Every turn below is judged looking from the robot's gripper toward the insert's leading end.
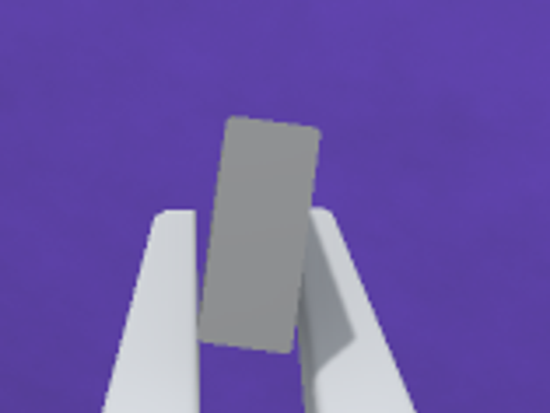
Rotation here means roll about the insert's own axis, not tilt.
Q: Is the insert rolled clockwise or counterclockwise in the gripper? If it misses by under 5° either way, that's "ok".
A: Clockwise
